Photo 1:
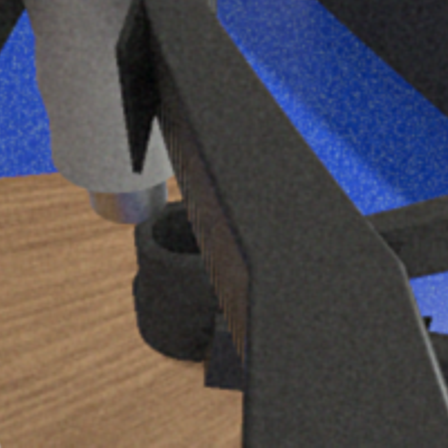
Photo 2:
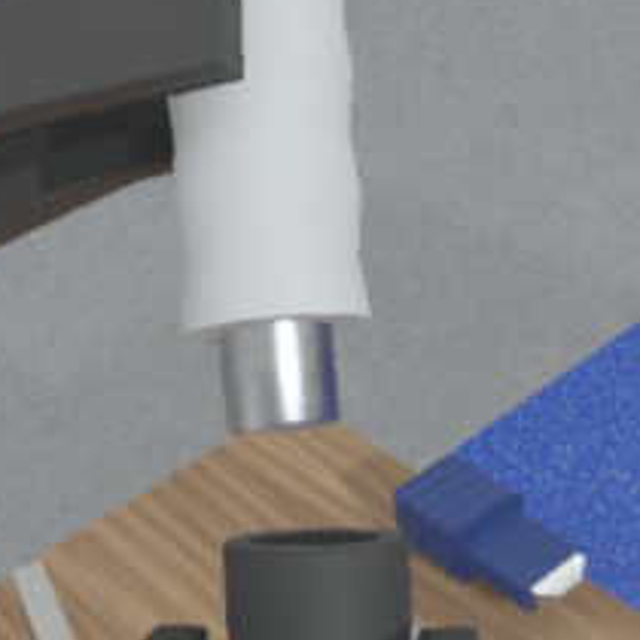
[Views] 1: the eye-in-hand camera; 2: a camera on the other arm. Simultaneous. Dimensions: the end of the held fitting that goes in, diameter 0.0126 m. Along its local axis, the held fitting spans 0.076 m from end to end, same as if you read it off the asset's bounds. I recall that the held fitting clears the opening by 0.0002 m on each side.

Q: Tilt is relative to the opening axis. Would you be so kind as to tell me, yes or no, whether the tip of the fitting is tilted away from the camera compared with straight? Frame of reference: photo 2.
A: No
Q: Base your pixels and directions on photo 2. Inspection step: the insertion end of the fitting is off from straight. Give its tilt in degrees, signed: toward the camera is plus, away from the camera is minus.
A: 4°
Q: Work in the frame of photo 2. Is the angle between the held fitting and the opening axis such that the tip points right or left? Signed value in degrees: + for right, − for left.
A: 5
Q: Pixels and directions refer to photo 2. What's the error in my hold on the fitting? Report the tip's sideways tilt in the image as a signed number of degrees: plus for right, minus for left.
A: 5°
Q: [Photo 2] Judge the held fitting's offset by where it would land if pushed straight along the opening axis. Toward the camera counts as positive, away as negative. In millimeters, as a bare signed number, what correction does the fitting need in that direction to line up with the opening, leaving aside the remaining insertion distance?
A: 10.1
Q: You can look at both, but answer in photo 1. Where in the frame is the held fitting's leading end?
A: (129, 199)
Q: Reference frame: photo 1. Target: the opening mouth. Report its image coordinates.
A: (189, 230)
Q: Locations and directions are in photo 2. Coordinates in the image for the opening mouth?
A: (315, 537)
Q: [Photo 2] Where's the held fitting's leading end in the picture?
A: (284, 429)
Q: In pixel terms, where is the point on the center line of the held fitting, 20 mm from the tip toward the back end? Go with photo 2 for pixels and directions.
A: (268, 247)
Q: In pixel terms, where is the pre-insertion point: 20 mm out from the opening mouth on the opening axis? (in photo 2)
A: (311, 337)
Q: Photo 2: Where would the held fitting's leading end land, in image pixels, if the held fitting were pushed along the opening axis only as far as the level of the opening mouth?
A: (287, 528)
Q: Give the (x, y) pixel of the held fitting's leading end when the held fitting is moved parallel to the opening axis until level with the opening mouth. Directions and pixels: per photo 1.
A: (135, 249)
